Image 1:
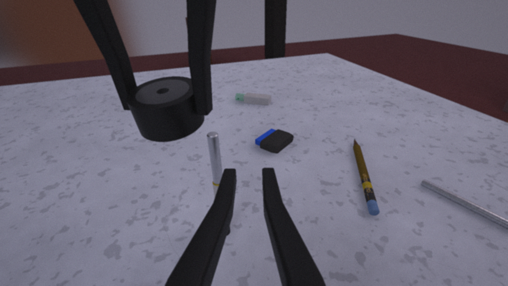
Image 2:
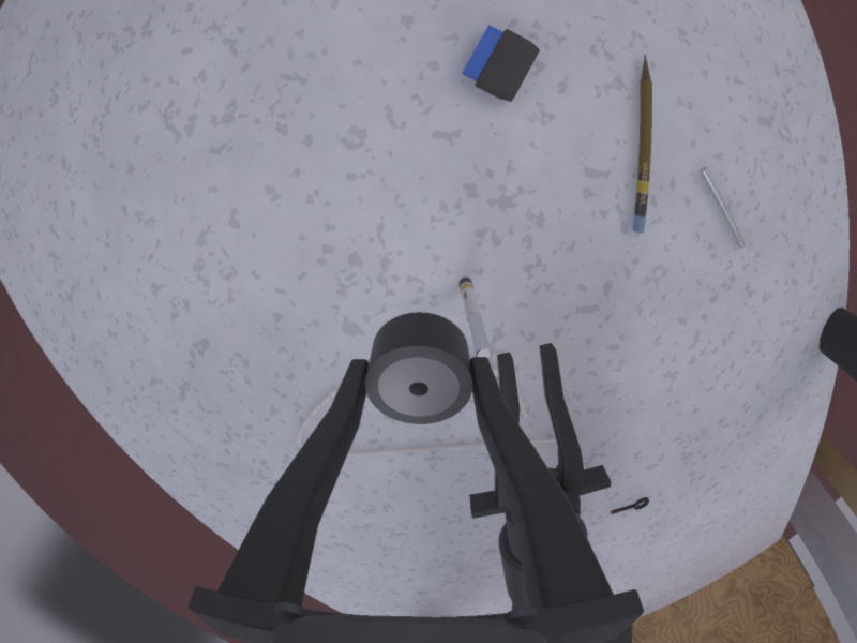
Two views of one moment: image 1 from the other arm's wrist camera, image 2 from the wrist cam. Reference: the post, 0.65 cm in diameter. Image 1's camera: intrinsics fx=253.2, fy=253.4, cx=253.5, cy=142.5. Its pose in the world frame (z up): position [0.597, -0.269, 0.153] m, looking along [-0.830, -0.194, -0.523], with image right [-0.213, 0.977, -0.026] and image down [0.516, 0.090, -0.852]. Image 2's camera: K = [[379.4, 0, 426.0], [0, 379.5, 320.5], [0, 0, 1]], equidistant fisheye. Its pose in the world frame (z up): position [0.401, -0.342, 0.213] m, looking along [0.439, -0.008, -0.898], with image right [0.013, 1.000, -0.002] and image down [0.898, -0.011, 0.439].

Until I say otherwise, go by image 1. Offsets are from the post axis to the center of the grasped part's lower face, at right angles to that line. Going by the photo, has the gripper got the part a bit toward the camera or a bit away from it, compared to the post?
A bit away from the camera, 15.4 mm.
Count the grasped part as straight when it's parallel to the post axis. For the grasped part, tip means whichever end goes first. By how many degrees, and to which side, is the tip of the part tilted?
4° to the right
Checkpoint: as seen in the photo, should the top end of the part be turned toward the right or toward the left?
right
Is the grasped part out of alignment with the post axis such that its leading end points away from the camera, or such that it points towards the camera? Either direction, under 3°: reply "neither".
away
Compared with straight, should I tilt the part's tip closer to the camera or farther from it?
Closer to the camera.
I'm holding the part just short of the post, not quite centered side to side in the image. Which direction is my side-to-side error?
Leftward.
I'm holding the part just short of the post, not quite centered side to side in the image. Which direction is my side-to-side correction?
Rightward.
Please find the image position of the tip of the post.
[212, 133]
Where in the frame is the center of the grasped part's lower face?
[173, 123]
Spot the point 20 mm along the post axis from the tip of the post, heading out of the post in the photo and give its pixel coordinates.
[208, 100]
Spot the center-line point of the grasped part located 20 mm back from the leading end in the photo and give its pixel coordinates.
[163, 92]
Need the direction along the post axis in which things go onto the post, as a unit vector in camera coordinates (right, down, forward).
[0.03, 0.85, 0.52]
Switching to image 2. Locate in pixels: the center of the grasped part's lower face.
[420, 351]
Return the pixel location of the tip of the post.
[484, 355]
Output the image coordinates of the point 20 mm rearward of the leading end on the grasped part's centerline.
[418, 387]
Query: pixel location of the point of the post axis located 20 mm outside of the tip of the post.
[491, 383]
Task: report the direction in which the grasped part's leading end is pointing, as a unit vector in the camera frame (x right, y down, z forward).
[0.01, -0.55, 0.83]
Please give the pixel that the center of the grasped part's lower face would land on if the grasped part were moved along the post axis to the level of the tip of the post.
[420, 348]
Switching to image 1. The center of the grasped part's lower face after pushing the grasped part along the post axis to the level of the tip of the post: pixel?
[173, 127]
